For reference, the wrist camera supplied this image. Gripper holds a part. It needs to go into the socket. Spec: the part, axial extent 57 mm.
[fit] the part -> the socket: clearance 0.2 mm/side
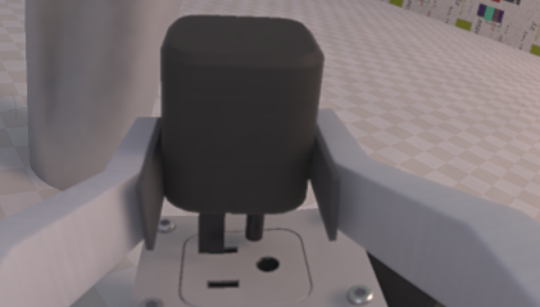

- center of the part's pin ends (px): (231, 236)
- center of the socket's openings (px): (244, 265)
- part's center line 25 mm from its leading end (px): (235, 159)
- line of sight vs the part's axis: 47.2°
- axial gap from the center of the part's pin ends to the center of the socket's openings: 1.9 mm
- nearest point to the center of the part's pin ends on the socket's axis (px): (243, 260)
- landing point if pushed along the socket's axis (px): (231, 242)

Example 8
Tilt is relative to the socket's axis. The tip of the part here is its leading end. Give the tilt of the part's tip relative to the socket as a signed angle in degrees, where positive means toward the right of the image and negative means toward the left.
-5.1°

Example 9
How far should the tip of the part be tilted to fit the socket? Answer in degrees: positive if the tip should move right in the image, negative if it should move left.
+5.1°

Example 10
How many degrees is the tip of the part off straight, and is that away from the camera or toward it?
3.0°, away from the camera

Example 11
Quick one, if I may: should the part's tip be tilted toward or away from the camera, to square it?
Toward

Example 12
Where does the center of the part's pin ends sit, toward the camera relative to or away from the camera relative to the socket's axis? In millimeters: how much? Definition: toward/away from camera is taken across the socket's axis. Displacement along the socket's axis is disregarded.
away, 9.6 mm

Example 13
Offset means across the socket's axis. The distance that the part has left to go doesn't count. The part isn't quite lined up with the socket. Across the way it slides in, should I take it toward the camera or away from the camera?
toward

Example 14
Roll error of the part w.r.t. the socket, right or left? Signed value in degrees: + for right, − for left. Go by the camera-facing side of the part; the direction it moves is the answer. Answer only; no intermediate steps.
+0.1

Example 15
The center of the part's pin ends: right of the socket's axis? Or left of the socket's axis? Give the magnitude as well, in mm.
left, 2.8 mm

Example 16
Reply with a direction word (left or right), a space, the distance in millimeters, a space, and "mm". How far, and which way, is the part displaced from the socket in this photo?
left 2.8 mm
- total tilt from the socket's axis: 5.9°
